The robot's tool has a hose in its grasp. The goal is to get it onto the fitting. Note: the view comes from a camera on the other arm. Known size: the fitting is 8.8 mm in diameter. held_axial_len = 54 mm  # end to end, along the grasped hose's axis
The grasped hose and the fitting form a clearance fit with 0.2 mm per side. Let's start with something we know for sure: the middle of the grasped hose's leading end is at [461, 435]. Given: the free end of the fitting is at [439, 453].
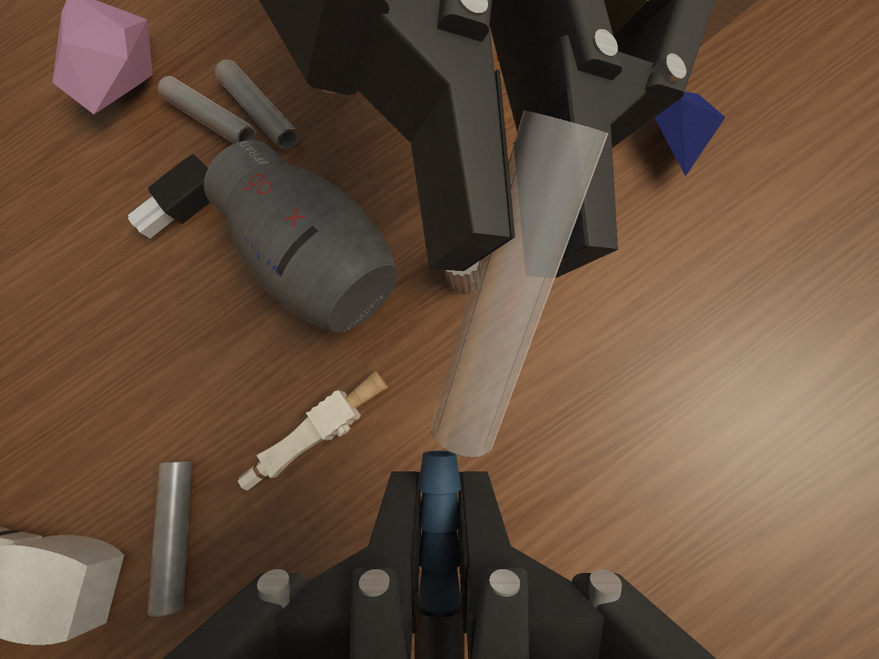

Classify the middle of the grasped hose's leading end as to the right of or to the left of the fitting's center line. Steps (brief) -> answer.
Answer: Leading end at [461, 435], fitting at [439, 453]
Gap along the axis ≈ 5.3 mm
Pushed straight on, it lands at [461, 465]
Its miss has a component of 22.1 px to the right
Scale that way ≈ 5.18 px/mm
Offset = 22.1 / 5.18 = 4.3 mm
Answer: Right
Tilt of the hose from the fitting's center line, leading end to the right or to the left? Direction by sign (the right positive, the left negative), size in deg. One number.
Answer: -15
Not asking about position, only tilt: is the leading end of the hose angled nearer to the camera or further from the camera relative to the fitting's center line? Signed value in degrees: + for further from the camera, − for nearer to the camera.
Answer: 29
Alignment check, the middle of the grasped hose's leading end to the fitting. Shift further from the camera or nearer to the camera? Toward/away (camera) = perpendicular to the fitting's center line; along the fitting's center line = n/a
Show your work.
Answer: Leading end at [461, 435], fitting at [439, 453]
Gap along the axis ≈ 5.3 mm
Pushed straight on, it lands at [461, 465]
Its miss has a component of 11.4 px nearer to the camera
Scale that way ≈ 1.06 px/mm
Offset = 11.4 / 1.06 = 10.8 mm
Answer: Further
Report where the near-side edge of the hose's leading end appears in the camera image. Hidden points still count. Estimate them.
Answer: [457, 456]
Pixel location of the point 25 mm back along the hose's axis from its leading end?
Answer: [502, 313]
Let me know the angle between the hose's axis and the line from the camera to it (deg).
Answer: 54 degrees
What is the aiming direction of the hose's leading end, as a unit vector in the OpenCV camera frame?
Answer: [-0.24, 0.88, 0.42]
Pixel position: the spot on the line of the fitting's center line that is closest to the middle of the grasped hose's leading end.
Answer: [439, 427]
